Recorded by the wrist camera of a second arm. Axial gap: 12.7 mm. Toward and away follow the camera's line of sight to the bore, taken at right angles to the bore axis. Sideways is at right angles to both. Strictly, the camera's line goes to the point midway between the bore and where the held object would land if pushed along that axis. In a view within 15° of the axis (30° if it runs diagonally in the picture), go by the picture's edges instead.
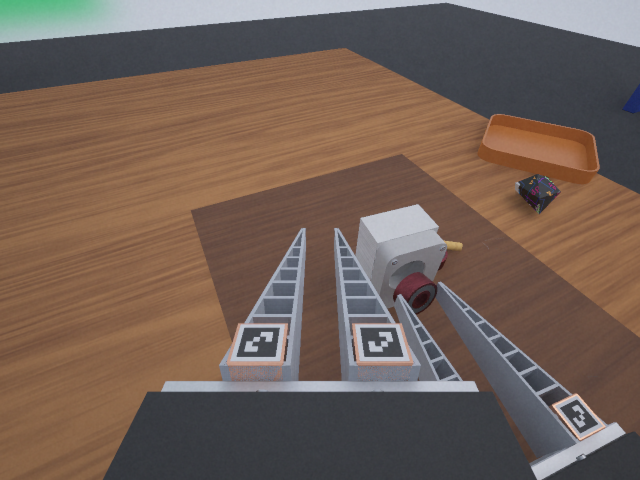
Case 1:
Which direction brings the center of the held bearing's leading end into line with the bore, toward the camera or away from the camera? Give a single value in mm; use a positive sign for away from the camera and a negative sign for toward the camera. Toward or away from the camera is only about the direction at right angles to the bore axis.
4.4
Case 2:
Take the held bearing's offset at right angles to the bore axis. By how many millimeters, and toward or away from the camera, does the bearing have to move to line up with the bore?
4.4 mm away from the camera.
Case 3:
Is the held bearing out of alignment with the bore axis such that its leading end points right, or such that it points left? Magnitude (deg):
11.2° left
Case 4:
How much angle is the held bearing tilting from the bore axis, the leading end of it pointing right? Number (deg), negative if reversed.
-11.2
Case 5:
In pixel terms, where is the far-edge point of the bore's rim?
(412, 282)
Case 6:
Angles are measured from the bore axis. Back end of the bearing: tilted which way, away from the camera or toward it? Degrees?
Toward the camera, 5.3°
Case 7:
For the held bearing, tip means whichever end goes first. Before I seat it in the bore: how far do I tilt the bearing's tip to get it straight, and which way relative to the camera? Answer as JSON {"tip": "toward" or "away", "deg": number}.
{"tip": "toward", "deg": 5.3}
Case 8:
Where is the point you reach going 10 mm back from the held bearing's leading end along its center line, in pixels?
(418, 297)
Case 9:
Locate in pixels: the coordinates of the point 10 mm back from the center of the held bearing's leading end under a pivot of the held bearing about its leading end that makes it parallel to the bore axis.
(416, 299)
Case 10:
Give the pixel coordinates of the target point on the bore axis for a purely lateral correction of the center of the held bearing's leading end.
(416, 287)
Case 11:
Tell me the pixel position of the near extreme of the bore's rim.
(401, 266)
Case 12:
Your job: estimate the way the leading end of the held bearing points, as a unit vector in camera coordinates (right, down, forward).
[-0.45, -0.50, 0.74]
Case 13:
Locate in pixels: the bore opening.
(407, 275)
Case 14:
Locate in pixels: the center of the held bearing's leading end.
(409, 288)
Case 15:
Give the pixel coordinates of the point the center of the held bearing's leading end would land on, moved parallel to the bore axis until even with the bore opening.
(400, 276)
